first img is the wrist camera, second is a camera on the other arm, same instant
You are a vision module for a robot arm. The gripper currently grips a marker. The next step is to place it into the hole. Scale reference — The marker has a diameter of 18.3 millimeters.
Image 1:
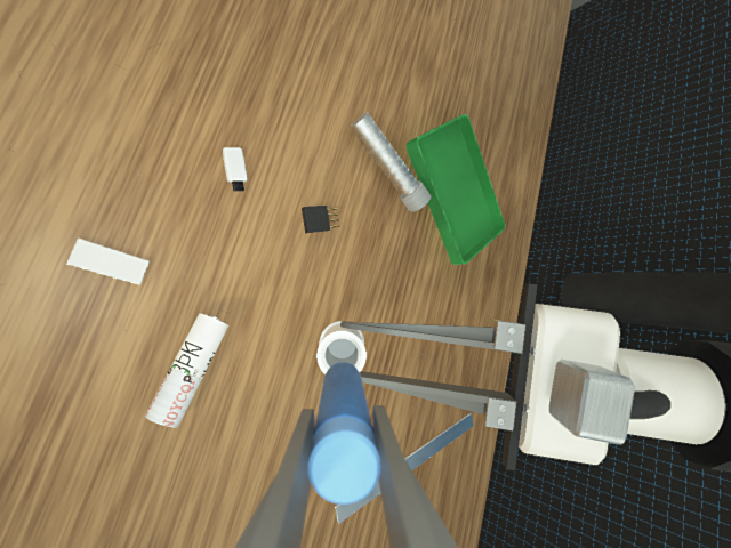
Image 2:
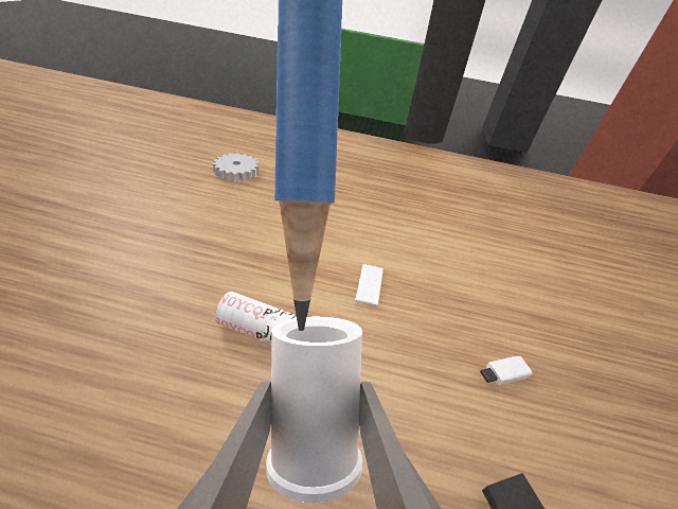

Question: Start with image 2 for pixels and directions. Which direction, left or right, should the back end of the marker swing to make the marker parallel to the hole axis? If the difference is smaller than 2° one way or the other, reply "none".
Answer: none

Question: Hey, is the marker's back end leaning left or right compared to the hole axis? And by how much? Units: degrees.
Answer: Right, 1°

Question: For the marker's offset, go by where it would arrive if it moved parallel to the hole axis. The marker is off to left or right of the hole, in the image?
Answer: Left
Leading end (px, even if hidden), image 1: (342, 364)
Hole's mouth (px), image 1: (341, 355)
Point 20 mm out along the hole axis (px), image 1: (341, 362)
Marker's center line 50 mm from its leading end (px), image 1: (342, 386)
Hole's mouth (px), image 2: (317, 329)
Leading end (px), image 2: (301, 329)
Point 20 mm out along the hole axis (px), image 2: (318, 268)
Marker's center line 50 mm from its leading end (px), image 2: (305, 169)
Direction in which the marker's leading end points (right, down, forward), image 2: [-0.04, 0.99, 0.12]
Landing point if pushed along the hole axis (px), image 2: (301, 330)
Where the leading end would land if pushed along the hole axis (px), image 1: (342, 364)
